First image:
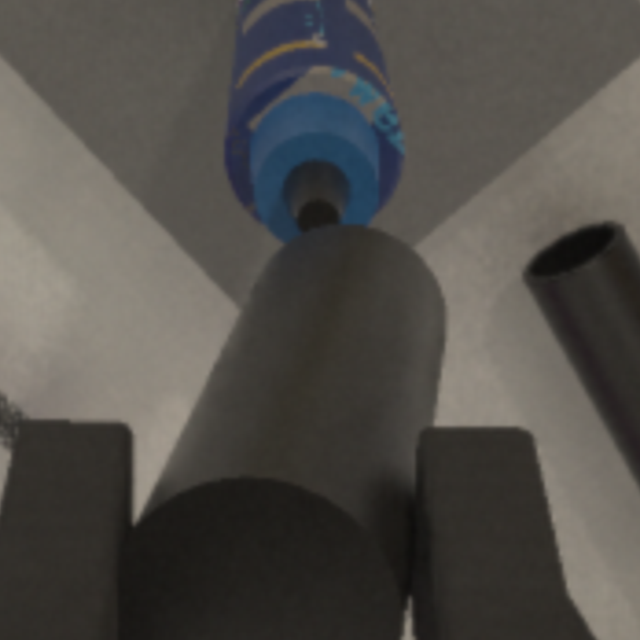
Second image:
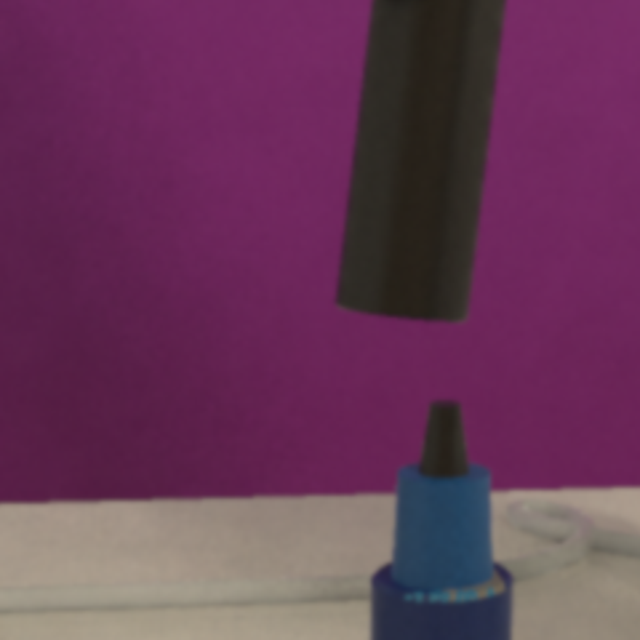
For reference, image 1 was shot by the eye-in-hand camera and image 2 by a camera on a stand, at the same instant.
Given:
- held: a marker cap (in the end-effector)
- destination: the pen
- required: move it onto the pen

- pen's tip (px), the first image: [318, 220]
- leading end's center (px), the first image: [348, 319]
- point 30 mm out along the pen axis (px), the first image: [327, 350]
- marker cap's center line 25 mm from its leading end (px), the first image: [312, 432]
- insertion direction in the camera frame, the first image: [0.02, -0.21, 0.98]
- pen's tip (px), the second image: [445, 403]
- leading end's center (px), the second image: [401, 313]
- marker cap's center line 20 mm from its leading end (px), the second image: [422, 142]
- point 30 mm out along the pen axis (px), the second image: [449, 147]
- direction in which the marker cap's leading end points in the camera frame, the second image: [-0.12, 0.99, 0.01]
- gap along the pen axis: 10.5 mm
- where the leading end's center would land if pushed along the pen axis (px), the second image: [400, 401]
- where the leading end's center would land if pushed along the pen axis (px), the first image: [343, 275]
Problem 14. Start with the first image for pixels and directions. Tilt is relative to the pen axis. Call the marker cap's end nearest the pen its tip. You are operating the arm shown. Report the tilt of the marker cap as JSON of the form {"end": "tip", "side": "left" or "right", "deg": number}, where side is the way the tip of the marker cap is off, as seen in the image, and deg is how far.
{"end": "tip", "side": "right", "deg": 7}
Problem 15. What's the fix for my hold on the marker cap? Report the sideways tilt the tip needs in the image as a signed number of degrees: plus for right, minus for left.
-7°
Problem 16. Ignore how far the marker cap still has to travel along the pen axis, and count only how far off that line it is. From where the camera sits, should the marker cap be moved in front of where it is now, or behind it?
in front
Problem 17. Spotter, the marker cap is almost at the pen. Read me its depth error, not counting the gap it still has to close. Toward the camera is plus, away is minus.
-5.0 mm
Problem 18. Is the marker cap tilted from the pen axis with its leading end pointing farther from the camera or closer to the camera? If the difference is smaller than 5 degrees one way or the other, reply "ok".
ok
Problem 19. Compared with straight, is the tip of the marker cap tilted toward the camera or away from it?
The tip is tilted 3° away from the camera.
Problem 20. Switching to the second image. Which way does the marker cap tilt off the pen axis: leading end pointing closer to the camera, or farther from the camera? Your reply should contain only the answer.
closer
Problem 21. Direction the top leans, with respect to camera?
Away from the camera.
